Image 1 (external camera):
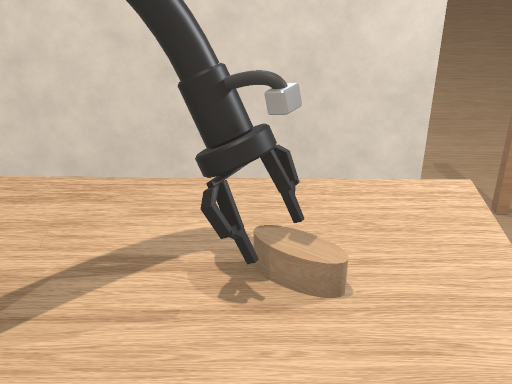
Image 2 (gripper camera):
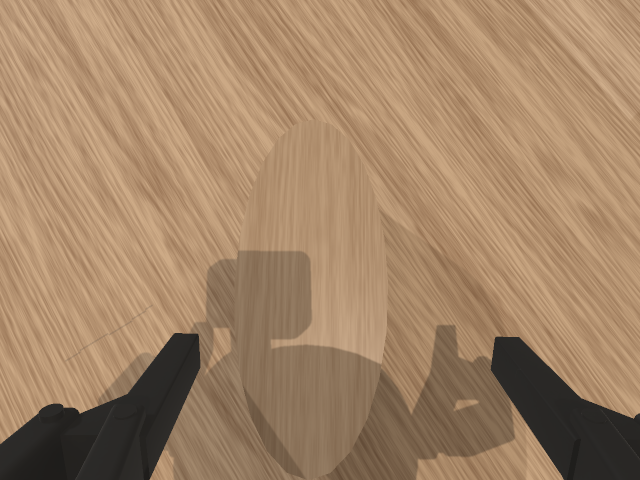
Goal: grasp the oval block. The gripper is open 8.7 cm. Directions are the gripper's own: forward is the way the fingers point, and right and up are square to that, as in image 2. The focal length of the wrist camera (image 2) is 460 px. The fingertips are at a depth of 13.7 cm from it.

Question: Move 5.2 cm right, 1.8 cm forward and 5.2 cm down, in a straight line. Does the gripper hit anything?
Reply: Yes
